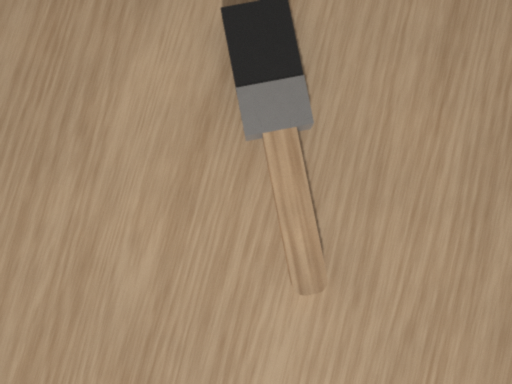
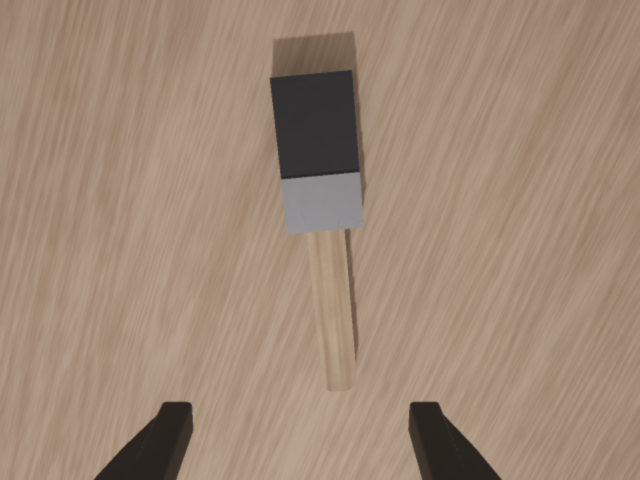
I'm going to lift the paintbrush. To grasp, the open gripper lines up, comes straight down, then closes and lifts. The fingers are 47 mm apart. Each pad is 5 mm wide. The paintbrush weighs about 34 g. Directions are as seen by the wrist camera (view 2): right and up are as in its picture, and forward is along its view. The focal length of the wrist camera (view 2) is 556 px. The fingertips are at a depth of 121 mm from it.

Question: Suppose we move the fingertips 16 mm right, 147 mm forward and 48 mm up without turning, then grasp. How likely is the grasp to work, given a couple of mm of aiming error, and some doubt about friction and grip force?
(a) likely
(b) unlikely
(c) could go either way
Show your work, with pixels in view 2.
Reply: Open fingertips: (295, 221) and (392, 221)
Their height above the table: 4 mm
Way in: a finger hits the paintbrush at (286, 232).
Answer: b

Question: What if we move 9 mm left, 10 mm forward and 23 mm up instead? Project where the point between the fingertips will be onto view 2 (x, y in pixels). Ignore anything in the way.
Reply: (262, 305)
